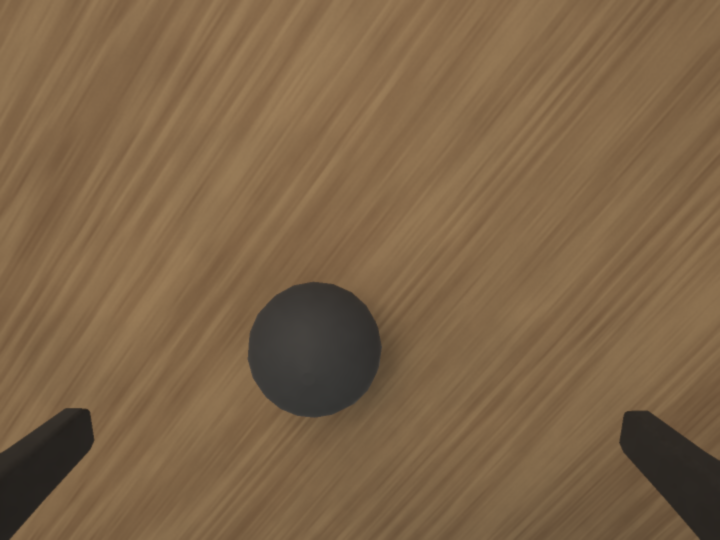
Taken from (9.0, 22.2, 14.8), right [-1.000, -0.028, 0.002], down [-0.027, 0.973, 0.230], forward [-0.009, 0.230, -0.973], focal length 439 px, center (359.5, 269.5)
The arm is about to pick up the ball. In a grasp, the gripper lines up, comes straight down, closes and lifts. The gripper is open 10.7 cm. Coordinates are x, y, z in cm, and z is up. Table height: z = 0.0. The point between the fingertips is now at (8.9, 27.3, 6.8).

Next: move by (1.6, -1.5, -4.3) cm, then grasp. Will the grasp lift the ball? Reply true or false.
false

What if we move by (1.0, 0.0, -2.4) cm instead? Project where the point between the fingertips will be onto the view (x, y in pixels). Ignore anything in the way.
(318, 372)
